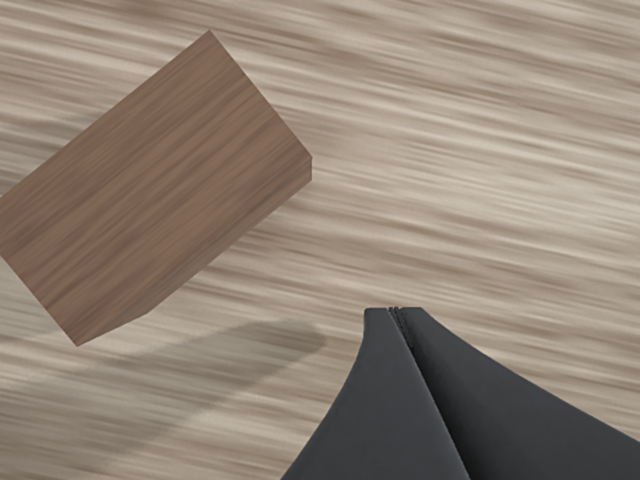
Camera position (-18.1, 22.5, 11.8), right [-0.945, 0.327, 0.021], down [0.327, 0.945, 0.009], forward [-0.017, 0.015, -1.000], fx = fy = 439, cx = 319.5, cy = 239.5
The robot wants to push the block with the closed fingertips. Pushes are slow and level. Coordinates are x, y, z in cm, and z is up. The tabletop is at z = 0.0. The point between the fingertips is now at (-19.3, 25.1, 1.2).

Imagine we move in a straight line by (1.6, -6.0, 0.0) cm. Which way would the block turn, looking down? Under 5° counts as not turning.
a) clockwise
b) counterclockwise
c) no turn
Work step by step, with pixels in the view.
The push goes from (392, 321) to (249, 108).
In the view, it goes mostly up.
The center of mass is at (172, 196). Projected to the push's height, it's at (180, 198).
The push's line passes right of the center of mass.
Pushing up, right of the center of mass, turns it counterclockwise.
Answer: b

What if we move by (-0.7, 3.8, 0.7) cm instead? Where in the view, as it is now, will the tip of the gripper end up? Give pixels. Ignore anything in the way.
(481, 474)
